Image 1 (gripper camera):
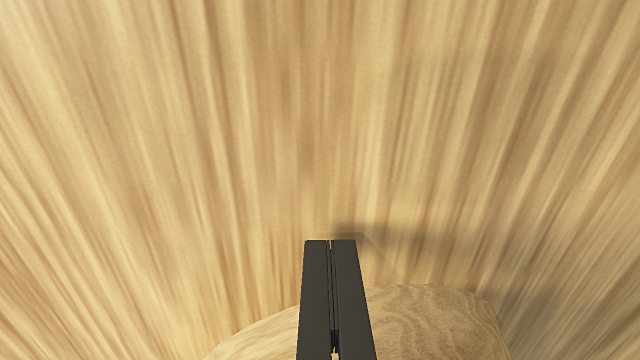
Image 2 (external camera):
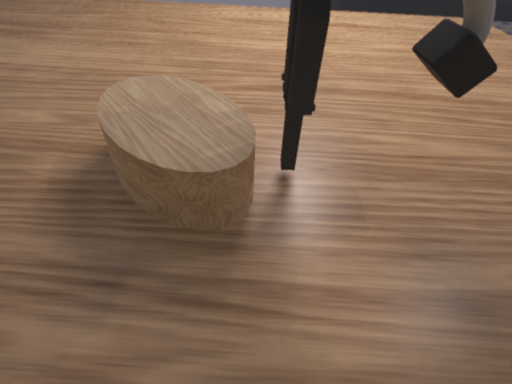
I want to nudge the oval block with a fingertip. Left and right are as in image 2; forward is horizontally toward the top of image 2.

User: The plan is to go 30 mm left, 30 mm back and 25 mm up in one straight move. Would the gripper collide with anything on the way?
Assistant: Yes.
